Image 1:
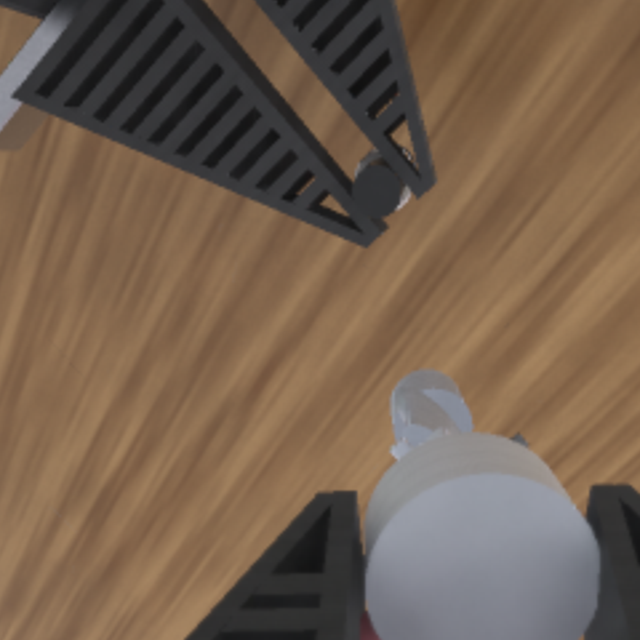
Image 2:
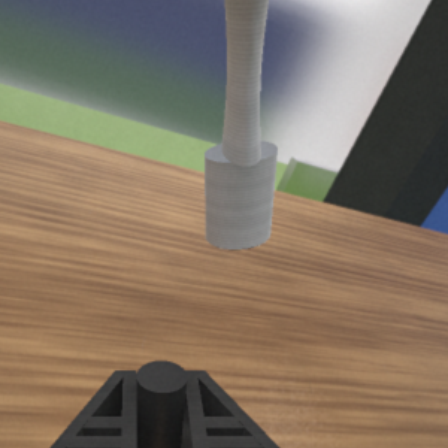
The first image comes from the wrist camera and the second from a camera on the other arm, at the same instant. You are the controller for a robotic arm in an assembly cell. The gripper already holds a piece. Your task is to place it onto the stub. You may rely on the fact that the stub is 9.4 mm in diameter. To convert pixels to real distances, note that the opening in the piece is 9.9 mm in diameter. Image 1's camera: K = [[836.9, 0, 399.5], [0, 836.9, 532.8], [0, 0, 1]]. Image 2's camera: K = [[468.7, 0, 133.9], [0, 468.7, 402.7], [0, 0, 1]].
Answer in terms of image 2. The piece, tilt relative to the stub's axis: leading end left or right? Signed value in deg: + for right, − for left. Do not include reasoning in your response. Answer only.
6.4
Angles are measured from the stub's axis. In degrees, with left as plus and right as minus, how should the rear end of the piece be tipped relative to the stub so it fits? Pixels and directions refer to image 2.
-6.4°
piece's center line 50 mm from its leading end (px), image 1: (452, 489)
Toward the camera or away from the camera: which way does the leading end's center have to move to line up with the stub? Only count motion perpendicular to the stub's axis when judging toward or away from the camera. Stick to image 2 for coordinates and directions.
toward
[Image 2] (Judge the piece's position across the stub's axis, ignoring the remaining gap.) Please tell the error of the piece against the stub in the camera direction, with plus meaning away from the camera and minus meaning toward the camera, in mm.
+37.1 mm
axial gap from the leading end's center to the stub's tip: 11.5 mm
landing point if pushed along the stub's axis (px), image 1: (426, 387)
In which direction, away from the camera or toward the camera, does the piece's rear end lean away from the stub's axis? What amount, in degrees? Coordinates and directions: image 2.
toward, 1.5°
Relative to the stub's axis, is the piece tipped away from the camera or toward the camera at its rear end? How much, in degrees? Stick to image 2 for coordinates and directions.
toward, 1.5°
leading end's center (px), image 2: (237, 236)
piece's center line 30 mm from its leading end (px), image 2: (243, 73)
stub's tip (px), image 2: (162, 376)
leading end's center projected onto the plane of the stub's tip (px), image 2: (230, 283)
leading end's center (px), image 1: (425, 404)
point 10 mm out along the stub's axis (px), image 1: (373, 197)
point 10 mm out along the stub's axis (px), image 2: (164, 330)
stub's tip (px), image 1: (376, 192)
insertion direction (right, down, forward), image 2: [0.00, 0.73, 0.68]
